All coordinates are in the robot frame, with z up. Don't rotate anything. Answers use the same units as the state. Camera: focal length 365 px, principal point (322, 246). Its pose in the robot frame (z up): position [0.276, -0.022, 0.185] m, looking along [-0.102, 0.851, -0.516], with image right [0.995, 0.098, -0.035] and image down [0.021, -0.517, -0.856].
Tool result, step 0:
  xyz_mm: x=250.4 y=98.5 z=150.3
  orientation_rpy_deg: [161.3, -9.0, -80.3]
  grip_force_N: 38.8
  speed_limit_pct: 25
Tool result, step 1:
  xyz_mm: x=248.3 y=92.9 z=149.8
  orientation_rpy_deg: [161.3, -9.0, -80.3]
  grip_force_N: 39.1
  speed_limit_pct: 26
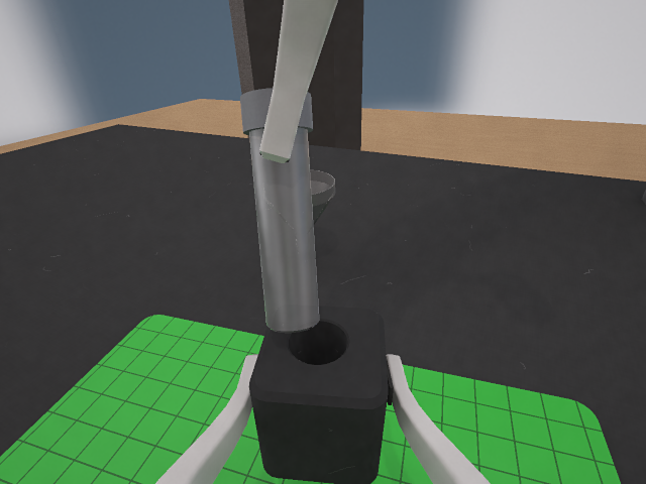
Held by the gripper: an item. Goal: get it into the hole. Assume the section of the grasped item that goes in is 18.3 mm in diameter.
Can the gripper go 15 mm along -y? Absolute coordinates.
x=248.3 y=77.9 z=149.8
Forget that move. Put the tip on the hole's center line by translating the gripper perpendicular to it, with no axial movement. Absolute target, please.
x=256.5 y=94.9 z=149.6
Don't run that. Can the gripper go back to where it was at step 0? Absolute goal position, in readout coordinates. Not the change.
x=250.4 y=98.5 z=150.3
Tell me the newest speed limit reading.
26%
